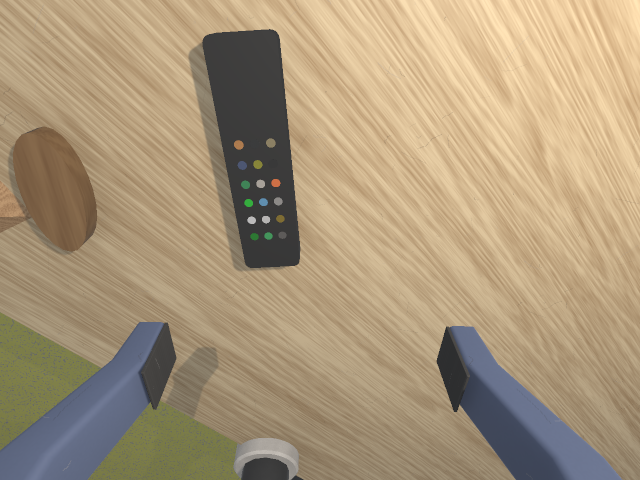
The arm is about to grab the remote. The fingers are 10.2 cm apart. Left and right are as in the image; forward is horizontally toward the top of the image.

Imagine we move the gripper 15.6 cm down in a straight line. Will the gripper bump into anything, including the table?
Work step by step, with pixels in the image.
Path of the gripper's tip: (308, 342) to (311, 182)
Height above the table: 19.4 cm to 3.9 cm
Nothing is in the way.
Answer: No.
